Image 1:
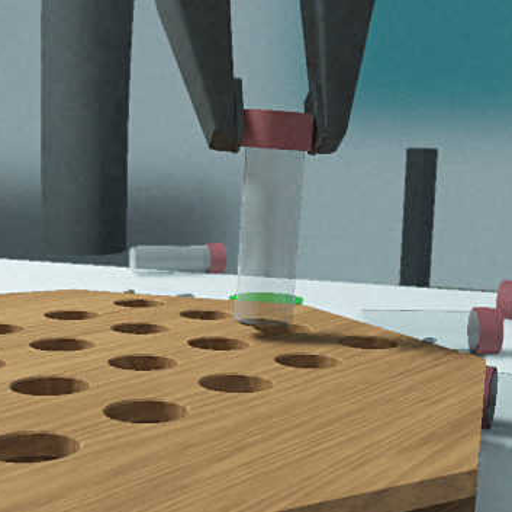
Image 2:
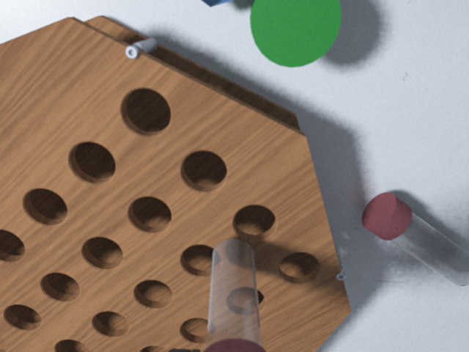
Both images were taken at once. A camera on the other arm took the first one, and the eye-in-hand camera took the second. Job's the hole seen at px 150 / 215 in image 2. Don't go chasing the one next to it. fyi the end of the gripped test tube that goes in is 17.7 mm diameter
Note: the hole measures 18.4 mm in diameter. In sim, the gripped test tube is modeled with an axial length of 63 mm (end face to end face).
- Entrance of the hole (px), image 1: [141, 327]
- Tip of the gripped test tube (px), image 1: [263, 323]
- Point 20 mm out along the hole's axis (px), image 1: [141, 264]
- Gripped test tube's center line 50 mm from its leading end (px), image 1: [274, 157]
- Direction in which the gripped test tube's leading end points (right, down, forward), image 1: [-0.07, 0.98, 0.18]
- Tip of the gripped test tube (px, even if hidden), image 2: [233, 253]
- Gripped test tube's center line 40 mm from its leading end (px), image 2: [234, 329]
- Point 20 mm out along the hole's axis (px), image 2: [137, 244]
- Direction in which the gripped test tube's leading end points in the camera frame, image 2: [-0.01, -0.42, 0.91]
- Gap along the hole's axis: 4.1 mm
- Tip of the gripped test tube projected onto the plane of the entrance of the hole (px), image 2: [233, 248]
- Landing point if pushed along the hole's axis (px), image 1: [263, 336]
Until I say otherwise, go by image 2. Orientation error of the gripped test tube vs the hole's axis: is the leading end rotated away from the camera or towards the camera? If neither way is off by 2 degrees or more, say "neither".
neither
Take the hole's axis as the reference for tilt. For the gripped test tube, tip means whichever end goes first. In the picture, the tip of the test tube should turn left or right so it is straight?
right
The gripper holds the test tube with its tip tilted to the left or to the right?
The tip is tilted to the left.
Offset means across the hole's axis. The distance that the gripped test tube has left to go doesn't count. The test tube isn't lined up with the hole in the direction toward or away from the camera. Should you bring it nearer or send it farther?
Nearer
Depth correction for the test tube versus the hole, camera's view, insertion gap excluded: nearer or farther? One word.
nearer
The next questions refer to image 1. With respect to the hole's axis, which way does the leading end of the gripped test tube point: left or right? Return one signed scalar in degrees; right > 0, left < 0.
-2
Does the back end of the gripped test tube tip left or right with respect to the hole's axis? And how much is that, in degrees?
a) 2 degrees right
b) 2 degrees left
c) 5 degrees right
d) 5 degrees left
a
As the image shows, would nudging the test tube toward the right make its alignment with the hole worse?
Yes
